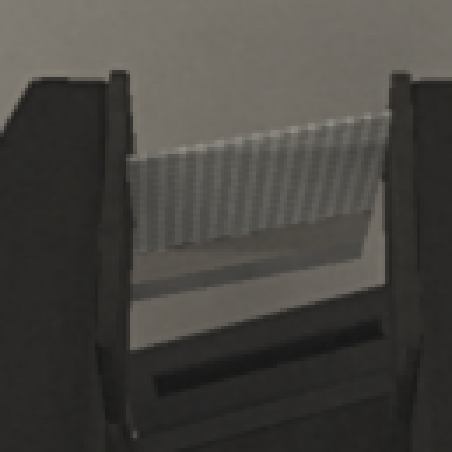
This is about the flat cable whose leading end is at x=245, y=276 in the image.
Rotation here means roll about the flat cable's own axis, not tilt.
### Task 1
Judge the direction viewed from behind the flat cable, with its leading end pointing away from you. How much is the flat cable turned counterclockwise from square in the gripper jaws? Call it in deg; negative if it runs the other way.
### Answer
+13
